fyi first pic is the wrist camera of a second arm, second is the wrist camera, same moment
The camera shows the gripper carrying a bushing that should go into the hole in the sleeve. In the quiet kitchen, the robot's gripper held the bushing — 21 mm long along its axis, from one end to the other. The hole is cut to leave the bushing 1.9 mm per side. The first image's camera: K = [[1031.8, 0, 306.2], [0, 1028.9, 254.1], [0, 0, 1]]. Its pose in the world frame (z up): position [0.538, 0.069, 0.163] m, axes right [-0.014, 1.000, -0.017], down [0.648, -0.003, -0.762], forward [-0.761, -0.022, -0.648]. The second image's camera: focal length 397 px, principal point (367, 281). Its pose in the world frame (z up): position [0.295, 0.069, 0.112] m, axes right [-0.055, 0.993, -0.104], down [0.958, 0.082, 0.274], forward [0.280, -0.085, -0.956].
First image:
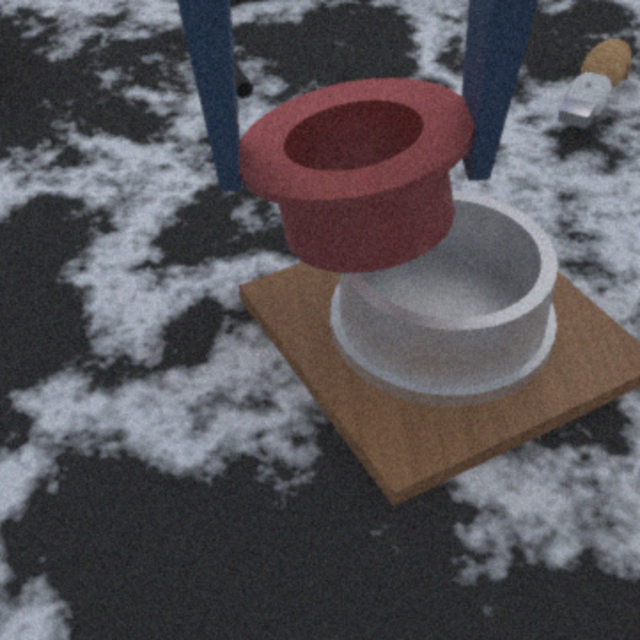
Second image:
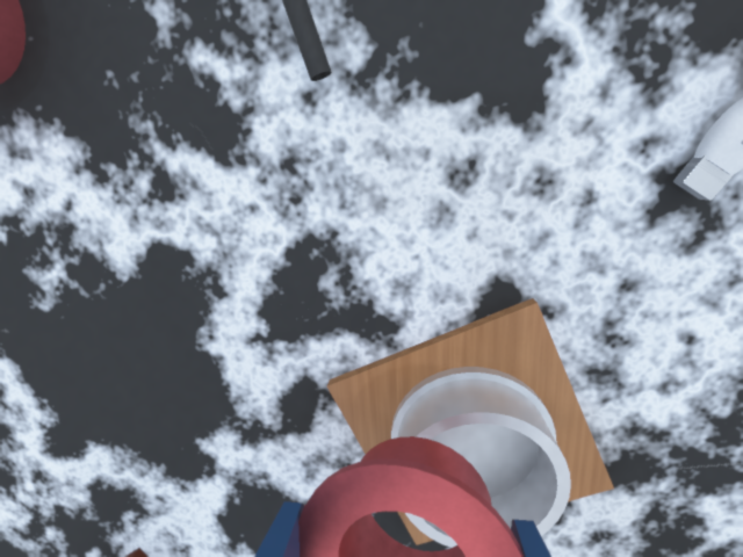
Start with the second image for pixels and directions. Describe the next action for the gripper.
Swing the bushing's tail end 9 deg right and 8 deg farther from the camera, pivoting on its leading end. Shift the bushing 15.9 mm right and 4.0 mm farther from the camera. Then guide it straight in.

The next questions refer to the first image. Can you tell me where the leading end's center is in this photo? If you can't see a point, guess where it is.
(369, 222)

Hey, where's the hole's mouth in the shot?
(447, 254)

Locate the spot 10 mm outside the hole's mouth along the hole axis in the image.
(451, 216)

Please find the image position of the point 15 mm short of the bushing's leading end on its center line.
(357, 159)

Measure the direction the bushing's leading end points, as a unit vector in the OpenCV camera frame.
[0.19, 0.81, 0.56]

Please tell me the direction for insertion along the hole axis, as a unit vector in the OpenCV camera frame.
[0.02, 0.76, 0.65]

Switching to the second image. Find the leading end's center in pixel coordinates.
(419, 501)

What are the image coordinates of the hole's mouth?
(480, 486)

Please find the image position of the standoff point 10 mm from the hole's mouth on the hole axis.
(487, 518)

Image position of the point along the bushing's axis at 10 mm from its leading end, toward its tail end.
(412, 532)

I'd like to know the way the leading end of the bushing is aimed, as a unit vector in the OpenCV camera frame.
[0.27, -0.16, 0.95]

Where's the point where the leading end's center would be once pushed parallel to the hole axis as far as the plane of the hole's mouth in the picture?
(418, 477)

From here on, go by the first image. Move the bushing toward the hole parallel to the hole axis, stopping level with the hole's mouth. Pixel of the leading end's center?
(368, 252)
